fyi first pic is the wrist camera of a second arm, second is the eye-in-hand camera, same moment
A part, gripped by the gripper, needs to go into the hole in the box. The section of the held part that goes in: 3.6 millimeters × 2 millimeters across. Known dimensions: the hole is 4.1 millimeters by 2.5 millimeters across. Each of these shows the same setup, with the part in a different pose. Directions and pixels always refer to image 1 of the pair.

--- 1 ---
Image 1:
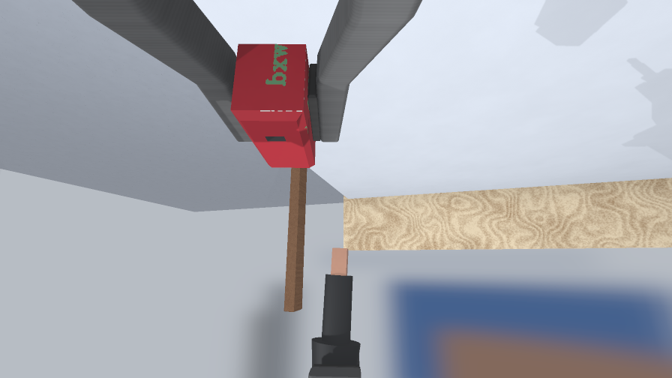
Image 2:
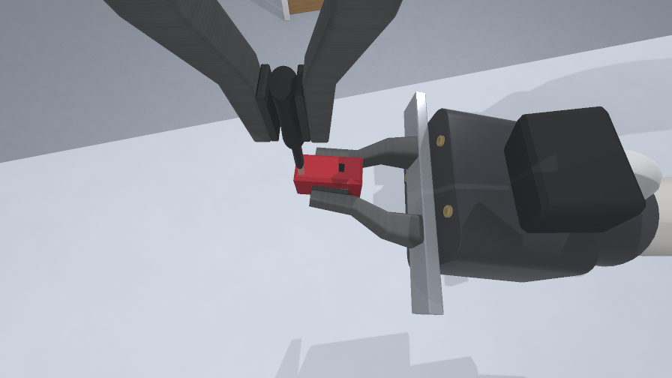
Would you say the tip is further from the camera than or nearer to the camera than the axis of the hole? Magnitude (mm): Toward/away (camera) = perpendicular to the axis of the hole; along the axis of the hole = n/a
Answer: further, 12.0 mm
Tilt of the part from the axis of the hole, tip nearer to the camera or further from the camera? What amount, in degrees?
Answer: 0 degrees

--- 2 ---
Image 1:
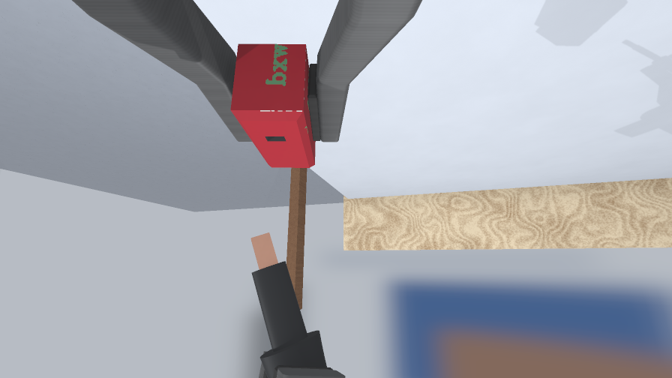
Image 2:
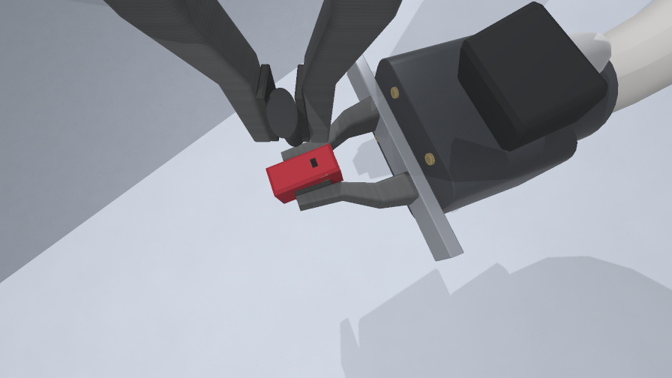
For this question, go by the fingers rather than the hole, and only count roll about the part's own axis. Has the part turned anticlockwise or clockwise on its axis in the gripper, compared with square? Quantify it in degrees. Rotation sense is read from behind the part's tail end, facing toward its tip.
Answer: anticlockwise, 7 degrees
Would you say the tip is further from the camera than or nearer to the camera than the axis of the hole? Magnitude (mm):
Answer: further, 0.5 mm

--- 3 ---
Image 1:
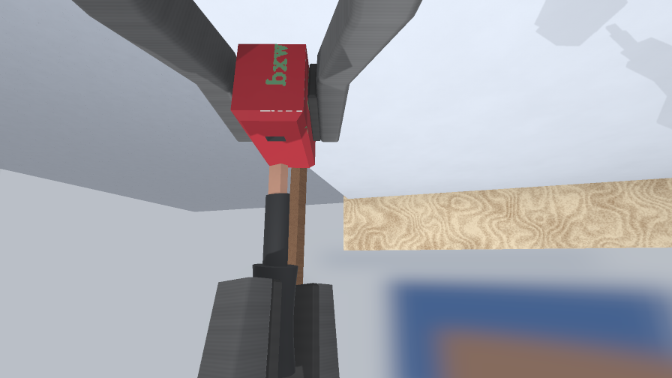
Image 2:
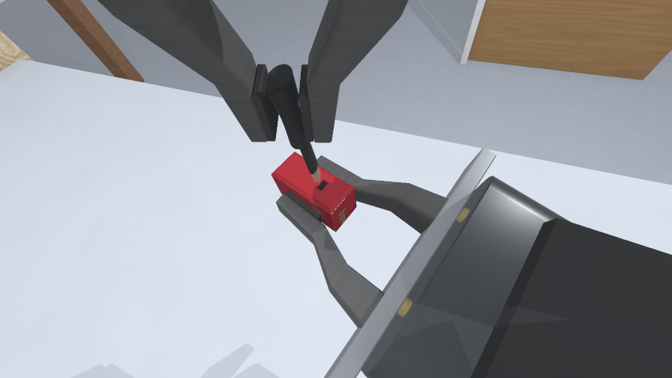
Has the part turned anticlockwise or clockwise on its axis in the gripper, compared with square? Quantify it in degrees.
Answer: clockwise, 1 degree
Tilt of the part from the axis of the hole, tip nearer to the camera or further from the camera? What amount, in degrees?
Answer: nearer, 5 degrees

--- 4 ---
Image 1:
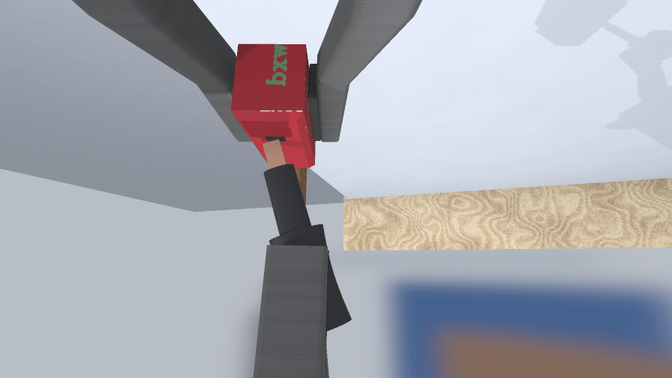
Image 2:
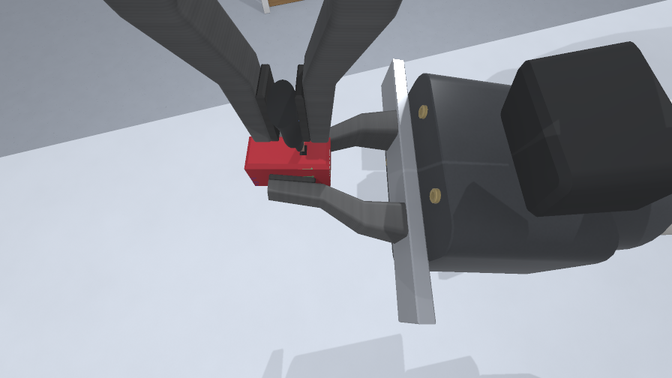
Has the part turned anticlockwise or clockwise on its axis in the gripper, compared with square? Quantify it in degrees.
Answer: 0 degrees
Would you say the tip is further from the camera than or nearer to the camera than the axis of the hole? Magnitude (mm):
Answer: further, 0.9 mm
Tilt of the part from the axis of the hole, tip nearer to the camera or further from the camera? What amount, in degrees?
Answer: further, 5 degrees

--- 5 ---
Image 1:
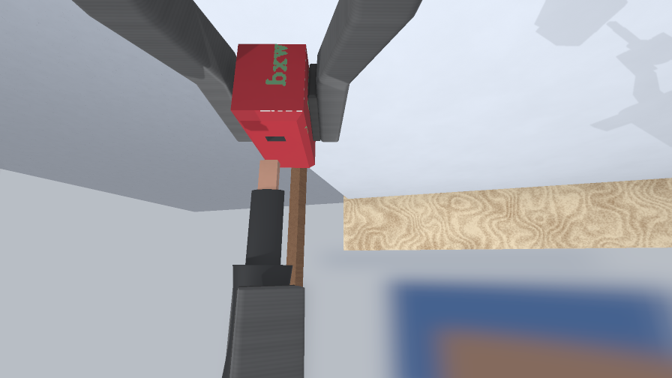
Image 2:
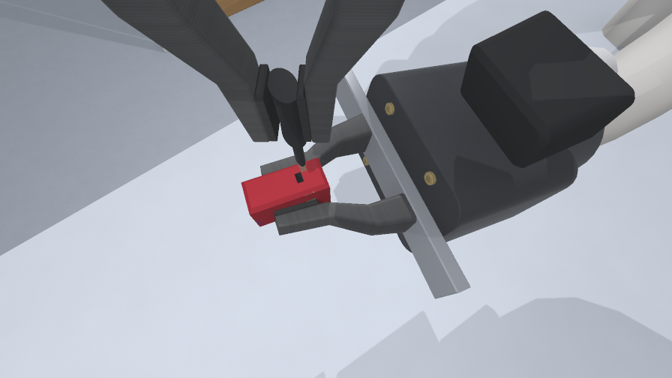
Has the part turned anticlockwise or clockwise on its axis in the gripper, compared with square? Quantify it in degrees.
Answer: anticlockwise, 24 degrees
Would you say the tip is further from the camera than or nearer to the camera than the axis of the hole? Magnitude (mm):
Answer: nearer, 1.8 mm
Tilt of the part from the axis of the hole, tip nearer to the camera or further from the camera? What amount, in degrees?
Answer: 0 degrees
